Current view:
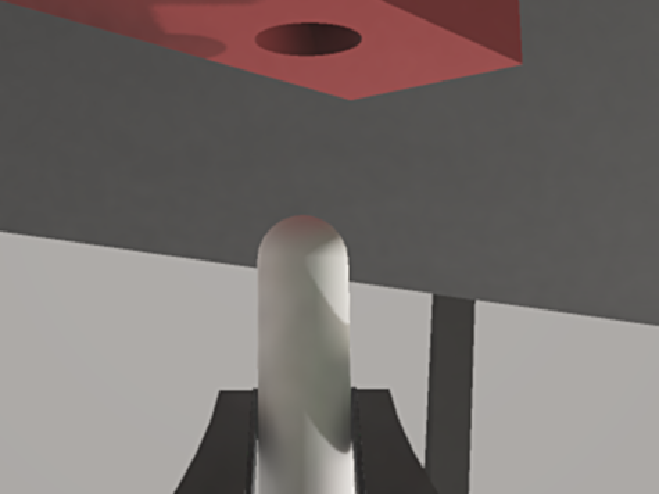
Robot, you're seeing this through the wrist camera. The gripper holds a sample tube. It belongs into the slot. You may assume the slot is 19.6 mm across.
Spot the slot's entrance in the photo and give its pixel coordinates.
(308, 40)
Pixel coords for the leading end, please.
(301, 216)
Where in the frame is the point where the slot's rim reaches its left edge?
(254, 40)
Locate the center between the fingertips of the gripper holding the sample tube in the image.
(304, 400)
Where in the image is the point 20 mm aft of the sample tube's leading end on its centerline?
(303, 333)
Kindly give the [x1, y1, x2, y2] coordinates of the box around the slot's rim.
[254, 22, 362, 55]
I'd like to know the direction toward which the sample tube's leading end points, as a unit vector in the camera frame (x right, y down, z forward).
[-0.01, -0.98, 0.20]
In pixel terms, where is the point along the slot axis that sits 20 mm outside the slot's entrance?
(309, 148)
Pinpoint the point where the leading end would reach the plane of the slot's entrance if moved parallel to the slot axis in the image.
(300, 40)
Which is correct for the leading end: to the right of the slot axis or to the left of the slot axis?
Left
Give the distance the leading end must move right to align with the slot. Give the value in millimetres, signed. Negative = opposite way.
1.4
